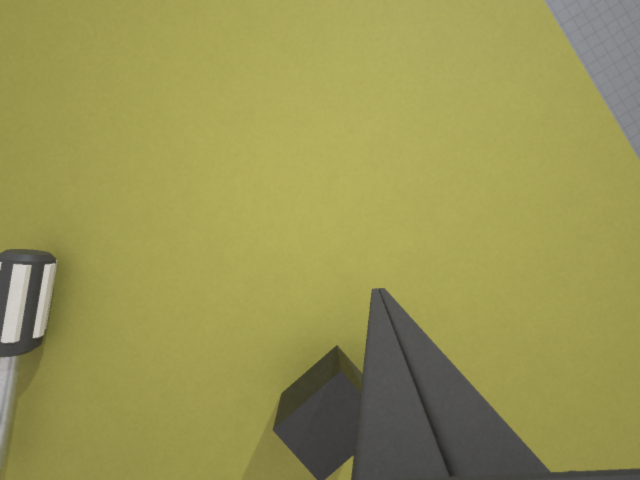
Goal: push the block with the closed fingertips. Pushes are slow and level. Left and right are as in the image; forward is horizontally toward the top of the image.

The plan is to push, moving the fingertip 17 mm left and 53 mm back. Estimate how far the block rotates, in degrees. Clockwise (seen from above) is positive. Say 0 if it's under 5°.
0

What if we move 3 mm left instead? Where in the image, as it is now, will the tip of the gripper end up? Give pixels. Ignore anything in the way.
(371, 293)

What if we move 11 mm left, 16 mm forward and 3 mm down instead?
(356, 263)

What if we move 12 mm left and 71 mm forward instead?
(355, 159)

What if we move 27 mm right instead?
(427, 294)

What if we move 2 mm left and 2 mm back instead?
(374, 297)
